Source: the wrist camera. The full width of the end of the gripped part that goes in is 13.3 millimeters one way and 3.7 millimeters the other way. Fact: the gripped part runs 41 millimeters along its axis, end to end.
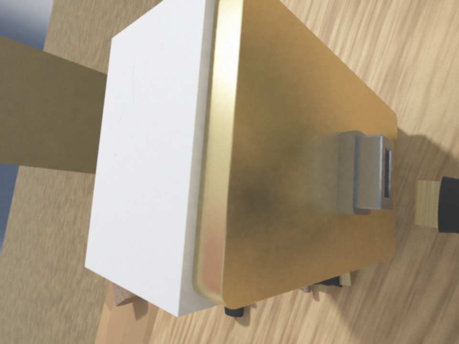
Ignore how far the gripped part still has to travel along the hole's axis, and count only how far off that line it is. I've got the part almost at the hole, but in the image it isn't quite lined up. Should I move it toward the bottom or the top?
top
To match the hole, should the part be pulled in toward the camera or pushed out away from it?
Pulled in
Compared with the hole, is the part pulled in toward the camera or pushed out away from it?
Pushed out
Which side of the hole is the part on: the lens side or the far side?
the far side
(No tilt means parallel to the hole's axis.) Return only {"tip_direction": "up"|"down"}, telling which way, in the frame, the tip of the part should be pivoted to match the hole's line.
{"tip_direction": "down"}
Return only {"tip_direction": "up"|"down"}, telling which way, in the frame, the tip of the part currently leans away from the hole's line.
{"tip_direction": "up"}
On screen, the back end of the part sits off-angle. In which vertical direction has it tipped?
Down
